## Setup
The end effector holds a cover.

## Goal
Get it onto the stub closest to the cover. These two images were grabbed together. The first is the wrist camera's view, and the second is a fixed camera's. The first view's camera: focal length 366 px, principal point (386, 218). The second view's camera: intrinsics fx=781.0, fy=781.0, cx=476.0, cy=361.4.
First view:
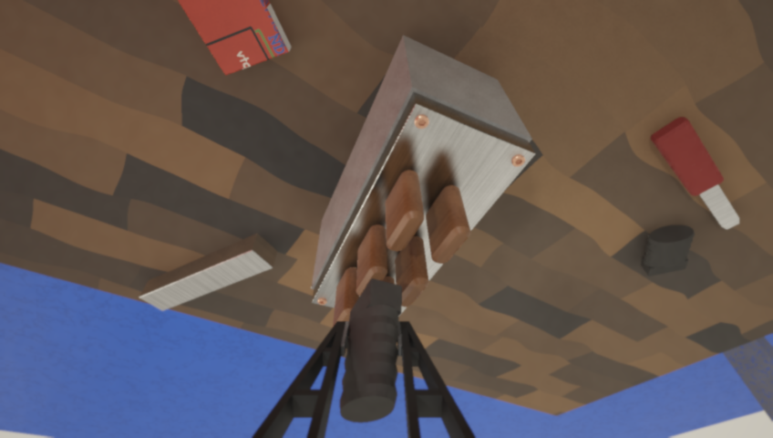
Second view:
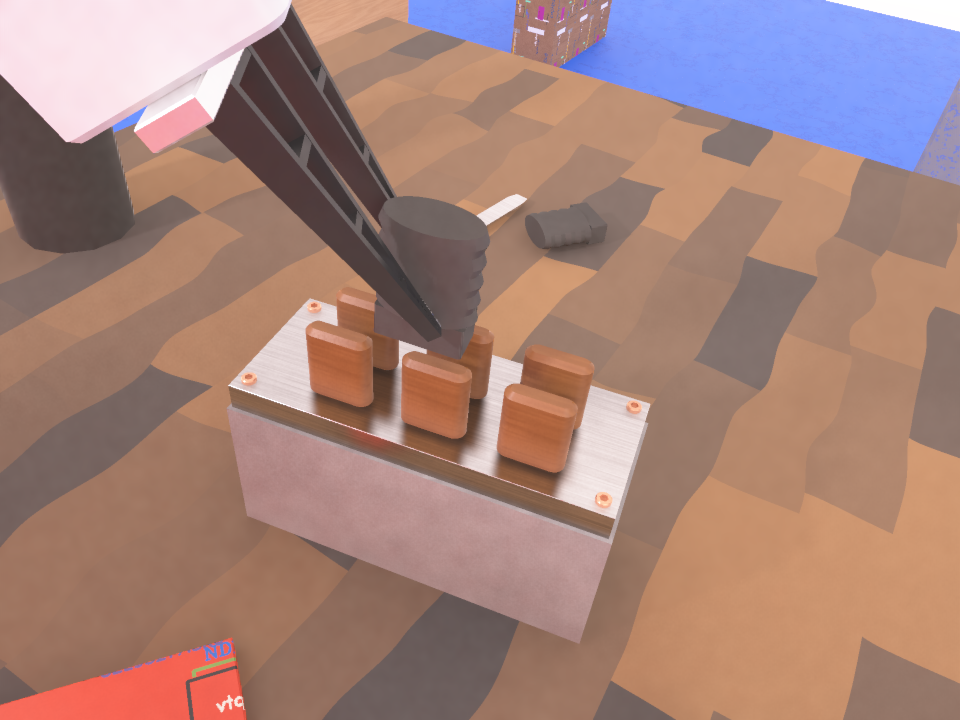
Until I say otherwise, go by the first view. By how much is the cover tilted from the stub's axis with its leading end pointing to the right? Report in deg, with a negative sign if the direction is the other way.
4
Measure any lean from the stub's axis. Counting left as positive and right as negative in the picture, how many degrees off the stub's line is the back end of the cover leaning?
4°
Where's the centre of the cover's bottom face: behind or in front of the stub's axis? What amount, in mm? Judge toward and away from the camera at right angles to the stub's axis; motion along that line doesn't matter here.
In front, 4.8 mm
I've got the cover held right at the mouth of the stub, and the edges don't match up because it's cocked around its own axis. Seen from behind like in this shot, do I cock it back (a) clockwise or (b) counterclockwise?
a
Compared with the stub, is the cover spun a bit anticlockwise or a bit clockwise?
anticlockwise
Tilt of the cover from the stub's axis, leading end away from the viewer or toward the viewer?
Toward
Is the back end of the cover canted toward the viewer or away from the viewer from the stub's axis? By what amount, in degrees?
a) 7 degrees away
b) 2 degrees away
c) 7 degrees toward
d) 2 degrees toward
b
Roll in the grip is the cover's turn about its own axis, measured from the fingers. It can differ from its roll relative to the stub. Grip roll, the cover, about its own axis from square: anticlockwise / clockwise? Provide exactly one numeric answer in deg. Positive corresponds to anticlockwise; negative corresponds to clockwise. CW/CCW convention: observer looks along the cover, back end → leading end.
-21
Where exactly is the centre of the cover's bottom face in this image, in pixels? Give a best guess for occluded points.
(374, 299)
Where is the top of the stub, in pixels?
(371, 285)
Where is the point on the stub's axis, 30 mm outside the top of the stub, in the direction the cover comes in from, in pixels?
(370, 344)
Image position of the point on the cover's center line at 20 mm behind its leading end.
(371, 342)
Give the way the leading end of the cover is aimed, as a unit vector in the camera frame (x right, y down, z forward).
[0.04, -0.71, 0.70]
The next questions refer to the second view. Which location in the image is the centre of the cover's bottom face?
(423, 333)
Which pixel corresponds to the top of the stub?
(437, 362)
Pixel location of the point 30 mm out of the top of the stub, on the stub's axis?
(441, 290)
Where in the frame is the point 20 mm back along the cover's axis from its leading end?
(428, 286)
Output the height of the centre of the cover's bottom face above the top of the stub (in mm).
11.2 mm
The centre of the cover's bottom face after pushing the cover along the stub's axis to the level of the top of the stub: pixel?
(422, 358)
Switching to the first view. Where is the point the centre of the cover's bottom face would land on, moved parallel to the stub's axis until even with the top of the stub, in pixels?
(374, 279)
